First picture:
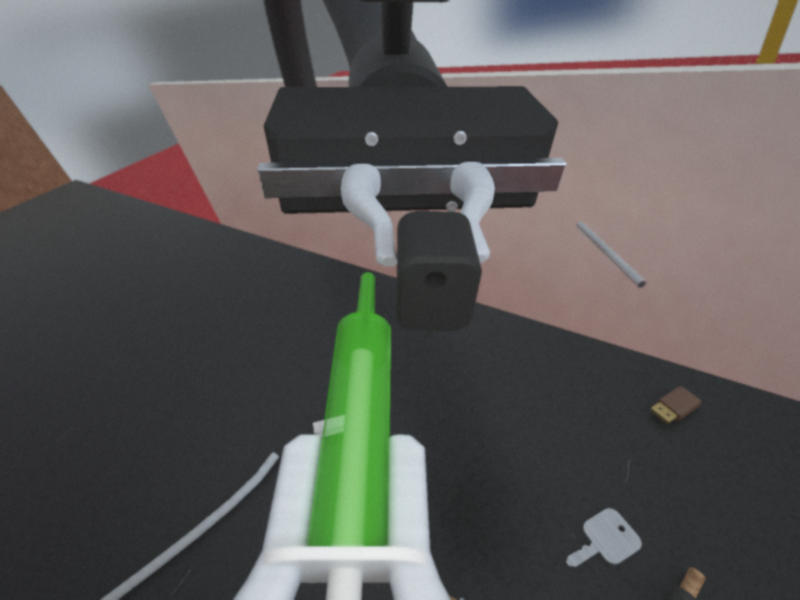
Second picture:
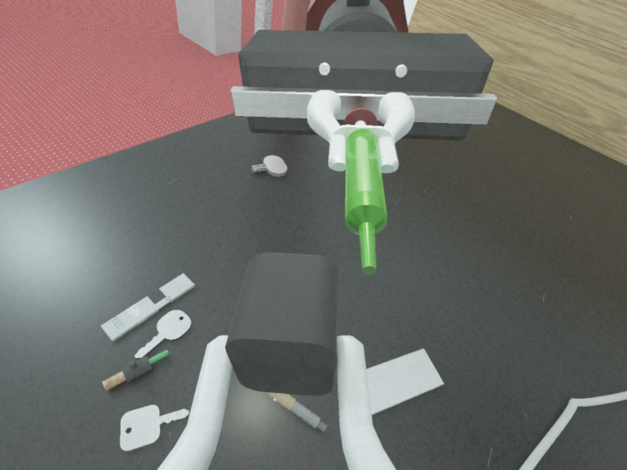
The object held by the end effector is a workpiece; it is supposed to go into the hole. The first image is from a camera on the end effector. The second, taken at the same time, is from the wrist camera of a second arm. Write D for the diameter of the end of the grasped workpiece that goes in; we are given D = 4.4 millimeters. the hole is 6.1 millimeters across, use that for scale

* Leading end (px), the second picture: (369, 270)
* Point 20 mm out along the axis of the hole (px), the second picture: (305, 217)
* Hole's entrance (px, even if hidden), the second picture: (298, 268)
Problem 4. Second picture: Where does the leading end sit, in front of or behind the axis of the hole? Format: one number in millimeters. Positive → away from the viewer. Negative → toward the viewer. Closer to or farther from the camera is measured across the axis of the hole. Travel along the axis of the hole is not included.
-0.4
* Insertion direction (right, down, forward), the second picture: [-0.07, 0.70, -0.71]
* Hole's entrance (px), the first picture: (435, 280)
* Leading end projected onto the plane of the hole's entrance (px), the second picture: (369, 271)
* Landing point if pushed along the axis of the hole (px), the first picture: (368, 277)
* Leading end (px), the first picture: (368, 277)
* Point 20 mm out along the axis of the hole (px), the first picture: (441, 336)
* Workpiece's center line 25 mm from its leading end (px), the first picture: (362, 352)
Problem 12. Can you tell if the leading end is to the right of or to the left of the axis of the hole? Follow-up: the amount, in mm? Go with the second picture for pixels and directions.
18.0 mm right
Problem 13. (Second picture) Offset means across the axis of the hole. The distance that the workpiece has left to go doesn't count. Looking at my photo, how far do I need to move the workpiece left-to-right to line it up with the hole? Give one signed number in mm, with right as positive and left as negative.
-18.0 mm
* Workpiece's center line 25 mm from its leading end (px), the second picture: (365, 207)
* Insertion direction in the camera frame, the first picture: [-0.01, -0.69, 0.72]
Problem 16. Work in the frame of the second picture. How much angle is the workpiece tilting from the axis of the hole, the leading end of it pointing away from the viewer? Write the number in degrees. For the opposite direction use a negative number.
0
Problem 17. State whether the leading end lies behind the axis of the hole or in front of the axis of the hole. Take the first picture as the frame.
In front
